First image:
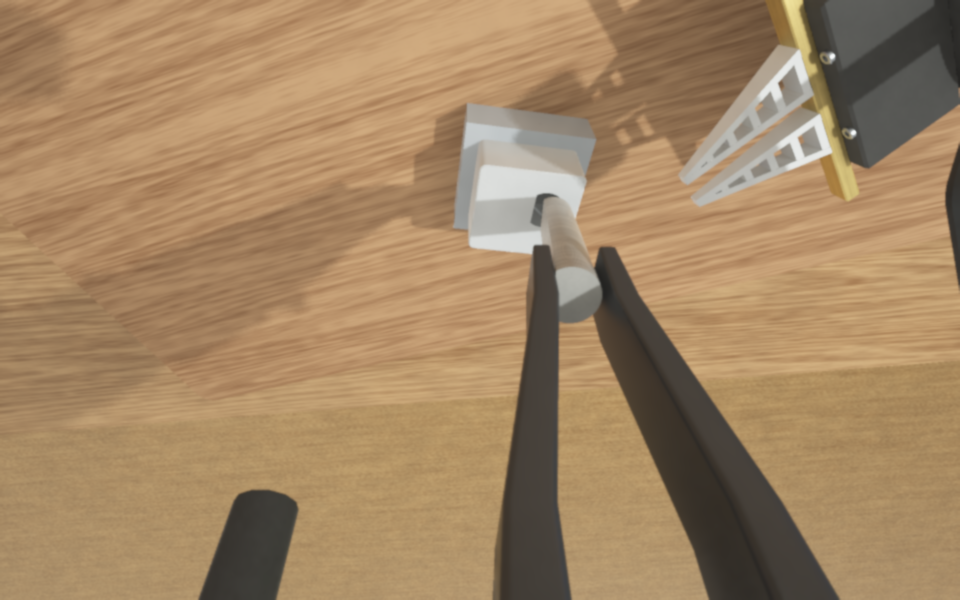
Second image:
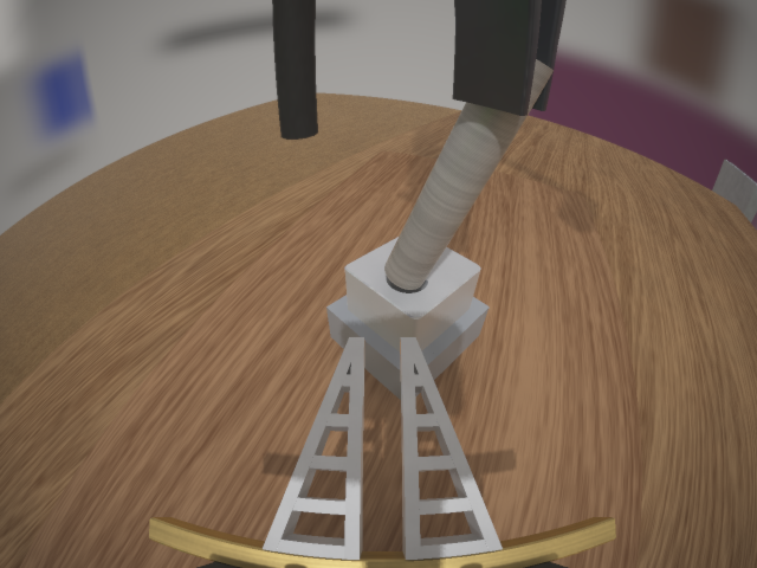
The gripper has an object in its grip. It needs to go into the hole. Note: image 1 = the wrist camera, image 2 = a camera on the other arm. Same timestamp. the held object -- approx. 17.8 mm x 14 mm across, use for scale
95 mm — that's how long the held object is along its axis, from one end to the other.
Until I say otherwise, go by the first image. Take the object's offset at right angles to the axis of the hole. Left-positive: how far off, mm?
-3.2 mm
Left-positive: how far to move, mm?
3.2 mm
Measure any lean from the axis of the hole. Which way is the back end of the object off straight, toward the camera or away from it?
Toward the camera, by 19°.
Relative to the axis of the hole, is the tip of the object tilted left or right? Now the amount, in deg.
0 degrees
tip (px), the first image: (553, 216)
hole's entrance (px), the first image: (544, 210)
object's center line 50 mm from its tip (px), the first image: (560, 249)
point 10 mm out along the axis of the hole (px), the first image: (547, 222)
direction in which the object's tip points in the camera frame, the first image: [0.08, -0.40, 0.92]
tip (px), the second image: (404, 273)
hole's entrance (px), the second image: (407, 278)
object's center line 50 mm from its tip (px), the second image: (459, 174)
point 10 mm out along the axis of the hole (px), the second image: (408, 260)
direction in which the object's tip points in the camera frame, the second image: [-0.32, 0.63, 0.71]
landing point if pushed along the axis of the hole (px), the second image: (403, 282)
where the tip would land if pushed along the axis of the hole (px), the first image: (551, 209)
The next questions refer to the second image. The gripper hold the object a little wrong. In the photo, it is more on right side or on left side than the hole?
Left side
